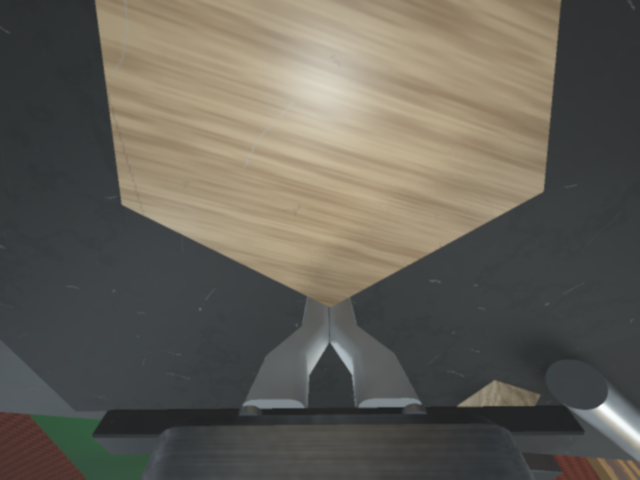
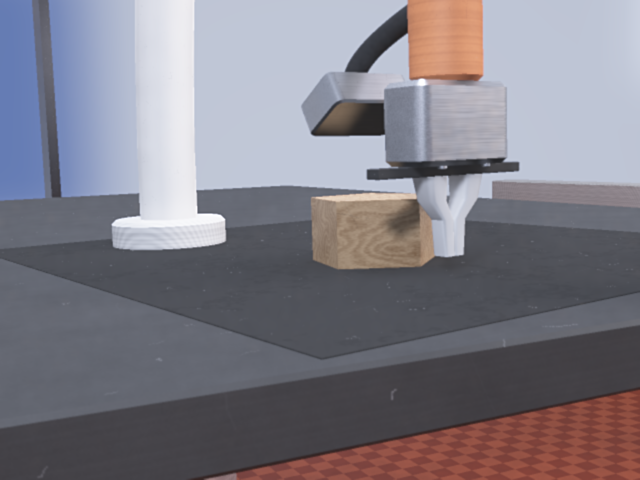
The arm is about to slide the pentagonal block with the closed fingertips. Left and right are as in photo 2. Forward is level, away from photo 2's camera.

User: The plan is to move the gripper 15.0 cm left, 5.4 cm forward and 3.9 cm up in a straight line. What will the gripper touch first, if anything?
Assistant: The pentagonal block
